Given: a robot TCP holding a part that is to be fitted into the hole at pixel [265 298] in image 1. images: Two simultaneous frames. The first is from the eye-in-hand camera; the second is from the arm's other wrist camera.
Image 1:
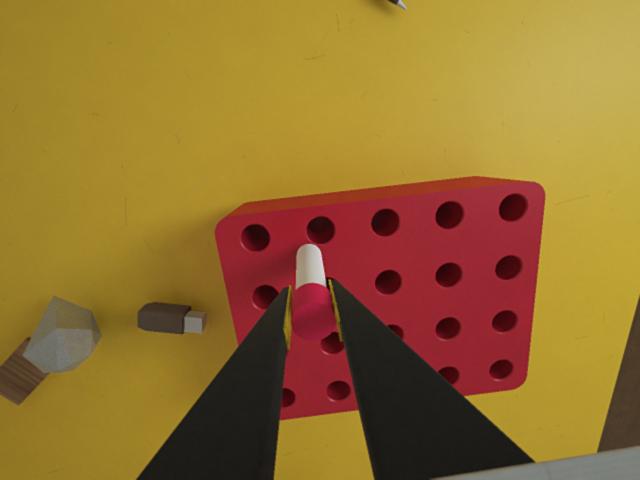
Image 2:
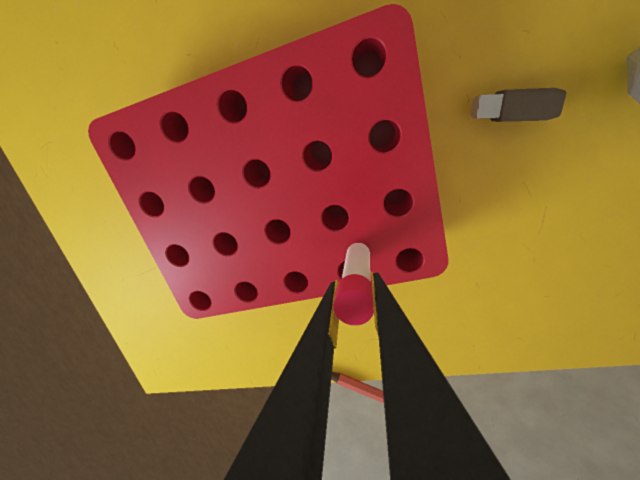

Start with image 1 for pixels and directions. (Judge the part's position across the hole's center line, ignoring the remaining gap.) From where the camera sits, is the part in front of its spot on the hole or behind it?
in front
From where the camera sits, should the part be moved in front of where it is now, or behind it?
behind
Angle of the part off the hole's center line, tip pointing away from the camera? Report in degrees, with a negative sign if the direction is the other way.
-4
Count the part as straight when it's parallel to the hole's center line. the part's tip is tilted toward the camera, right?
yes
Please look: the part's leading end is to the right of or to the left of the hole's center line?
Right
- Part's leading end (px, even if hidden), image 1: [308, 254]
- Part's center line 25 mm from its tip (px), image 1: [310, 274]
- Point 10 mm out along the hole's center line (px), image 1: [263, 306]
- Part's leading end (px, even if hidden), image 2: [358, 253]
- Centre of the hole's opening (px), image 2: [398, 203]
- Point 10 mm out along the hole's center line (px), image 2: [400, 208]
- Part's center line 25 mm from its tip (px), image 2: [356, 269]
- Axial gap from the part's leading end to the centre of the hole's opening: 2 mm
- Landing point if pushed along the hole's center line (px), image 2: [358, 251]
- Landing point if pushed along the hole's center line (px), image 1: [308, 253]
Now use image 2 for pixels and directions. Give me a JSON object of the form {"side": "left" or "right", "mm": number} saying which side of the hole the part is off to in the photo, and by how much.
{"side": "left", "mm": 27}
